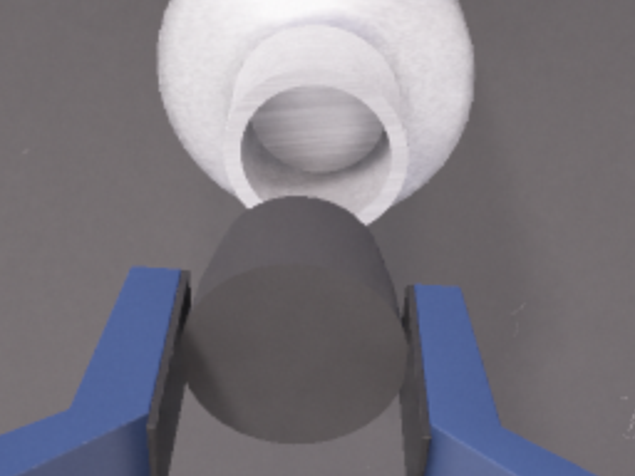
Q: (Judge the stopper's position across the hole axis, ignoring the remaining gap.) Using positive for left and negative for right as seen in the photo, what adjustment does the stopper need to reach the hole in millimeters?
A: -2.0 mm
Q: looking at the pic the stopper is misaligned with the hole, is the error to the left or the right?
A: to the left
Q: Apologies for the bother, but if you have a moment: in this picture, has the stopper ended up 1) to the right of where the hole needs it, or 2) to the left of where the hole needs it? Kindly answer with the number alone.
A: 2
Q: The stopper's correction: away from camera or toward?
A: Away from the camera.
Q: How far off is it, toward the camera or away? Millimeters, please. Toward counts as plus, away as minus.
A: +2.6 mm
